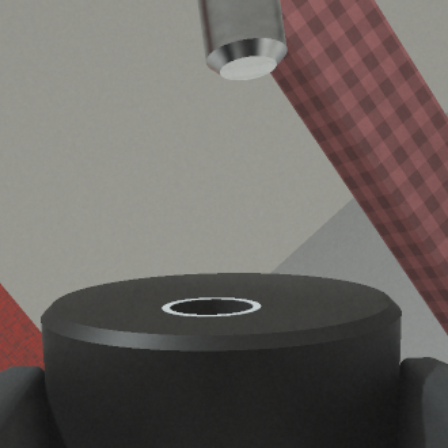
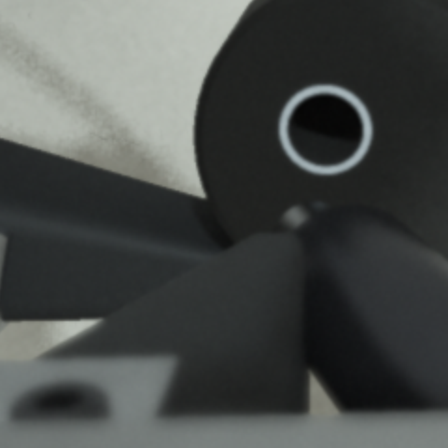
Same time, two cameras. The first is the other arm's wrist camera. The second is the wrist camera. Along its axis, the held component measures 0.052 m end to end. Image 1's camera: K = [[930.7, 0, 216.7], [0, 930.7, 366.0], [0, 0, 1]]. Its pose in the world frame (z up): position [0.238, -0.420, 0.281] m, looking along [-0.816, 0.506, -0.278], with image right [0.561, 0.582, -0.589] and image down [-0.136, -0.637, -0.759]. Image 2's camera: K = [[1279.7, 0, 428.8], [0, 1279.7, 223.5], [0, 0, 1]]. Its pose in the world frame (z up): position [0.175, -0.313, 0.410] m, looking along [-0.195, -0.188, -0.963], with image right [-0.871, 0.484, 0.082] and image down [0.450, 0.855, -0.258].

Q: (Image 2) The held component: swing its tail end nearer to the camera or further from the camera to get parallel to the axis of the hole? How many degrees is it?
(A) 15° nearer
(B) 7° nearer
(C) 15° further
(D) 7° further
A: D
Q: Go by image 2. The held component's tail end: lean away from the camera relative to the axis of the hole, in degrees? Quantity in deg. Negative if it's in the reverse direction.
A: -7
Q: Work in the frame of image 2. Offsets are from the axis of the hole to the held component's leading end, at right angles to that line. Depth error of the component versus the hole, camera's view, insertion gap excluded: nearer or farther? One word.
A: farther
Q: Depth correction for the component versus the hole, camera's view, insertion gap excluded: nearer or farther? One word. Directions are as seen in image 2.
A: nearer
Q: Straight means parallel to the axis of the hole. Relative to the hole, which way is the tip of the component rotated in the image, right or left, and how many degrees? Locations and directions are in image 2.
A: Left, 19 degrees
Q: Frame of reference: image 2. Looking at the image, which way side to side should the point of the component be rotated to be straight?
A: Right
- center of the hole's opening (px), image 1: [211, 306]
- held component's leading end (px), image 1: [248, 68]
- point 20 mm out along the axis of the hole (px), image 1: [207, 130]
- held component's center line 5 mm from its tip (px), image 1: [242, 25]
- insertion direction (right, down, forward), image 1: [0.02, 0.97, 0.25]
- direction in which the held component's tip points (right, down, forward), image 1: [0.14, 0.99, -0.08]
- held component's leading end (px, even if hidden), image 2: [307, 238]
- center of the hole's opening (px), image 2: [325, 130]
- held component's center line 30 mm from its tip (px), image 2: [402, 342]
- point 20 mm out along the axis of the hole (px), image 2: [314, 179]
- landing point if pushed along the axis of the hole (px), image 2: [323, 165]
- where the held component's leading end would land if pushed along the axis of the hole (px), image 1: [250, 305]
